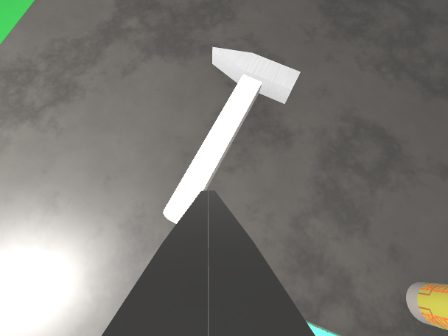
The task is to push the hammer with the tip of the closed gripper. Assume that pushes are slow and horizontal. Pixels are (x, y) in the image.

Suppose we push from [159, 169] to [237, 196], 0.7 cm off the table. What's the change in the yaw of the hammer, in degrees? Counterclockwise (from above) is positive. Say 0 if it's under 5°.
25
